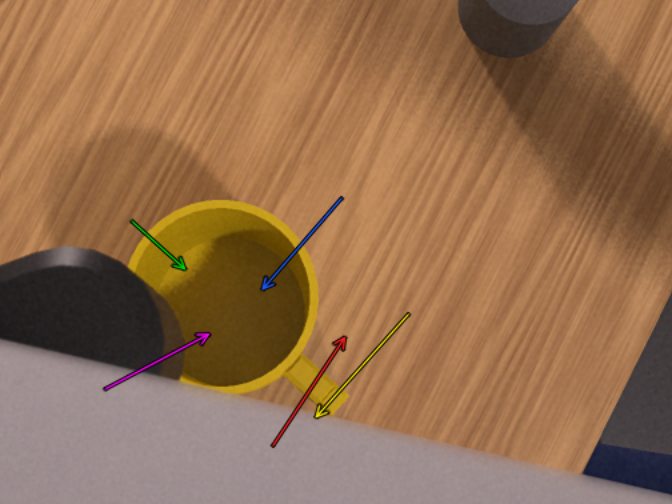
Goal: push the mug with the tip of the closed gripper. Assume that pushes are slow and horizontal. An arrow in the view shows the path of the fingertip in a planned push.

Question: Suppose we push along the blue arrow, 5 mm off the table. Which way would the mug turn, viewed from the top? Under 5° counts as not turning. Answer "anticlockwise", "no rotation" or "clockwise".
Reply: no rotation
